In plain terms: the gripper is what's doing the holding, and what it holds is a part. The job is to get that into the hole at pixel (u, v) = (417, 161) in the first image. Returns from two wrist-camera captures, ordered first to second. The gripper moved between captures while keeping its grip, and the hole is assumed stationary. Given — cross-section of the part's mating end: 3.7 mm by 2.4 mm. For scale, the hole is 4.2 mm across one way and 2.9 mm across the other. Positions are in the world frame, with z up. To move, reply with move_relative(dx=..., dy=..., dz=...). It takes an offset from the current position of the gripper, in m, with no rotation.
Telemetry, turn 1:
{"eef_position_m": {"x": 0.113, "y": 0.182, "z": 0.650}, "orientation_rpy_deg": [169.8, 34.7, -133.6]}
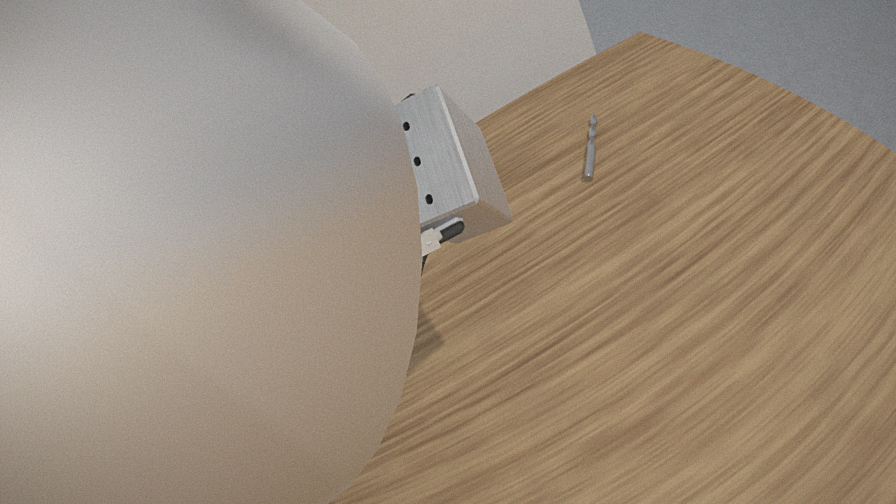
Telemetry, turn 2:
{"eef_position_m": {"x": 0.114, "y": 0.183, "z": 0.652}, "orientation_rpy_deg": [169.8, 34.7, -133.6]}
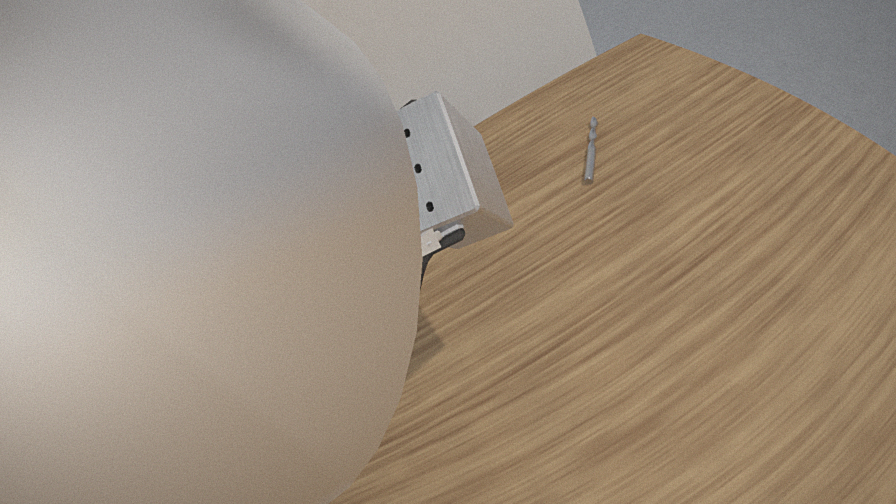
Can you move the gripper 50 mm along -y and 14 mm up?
move_relative(dx=0.000, dy=-0.050, dz=0.014)

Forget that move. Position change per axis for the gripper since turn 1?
{"x": 0.001, "y": 0.001, "z": 0.002}
